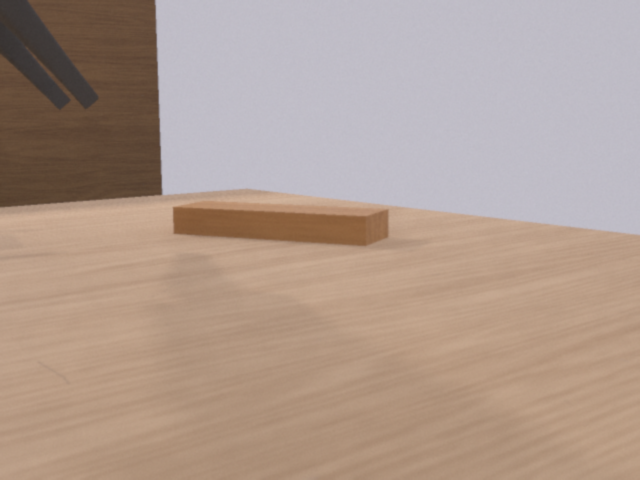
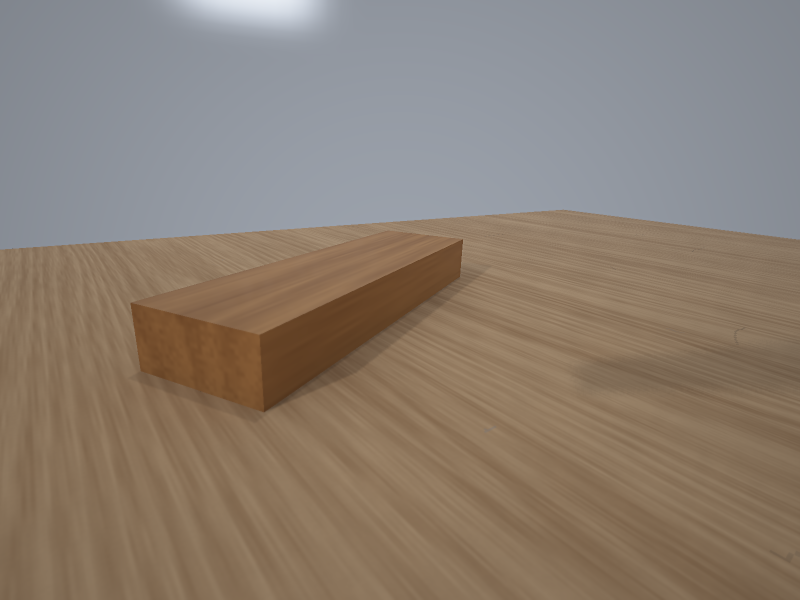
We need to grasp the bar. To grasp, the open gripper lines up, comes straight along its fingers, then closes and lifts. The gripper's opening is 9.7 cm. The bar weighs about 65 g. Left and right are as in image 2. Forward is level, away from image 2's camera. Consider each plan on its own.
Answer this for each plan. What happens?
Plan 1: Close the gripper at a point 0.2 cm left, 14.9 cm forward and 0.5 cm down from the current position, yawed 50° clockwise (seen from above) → The fingers miss it, and close on air.
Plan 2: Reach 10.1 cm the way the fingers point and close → It slips out as the fingers close.
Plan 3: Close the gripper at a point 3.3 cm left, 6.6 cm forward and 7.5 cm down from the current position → It slips out as the fingers close.
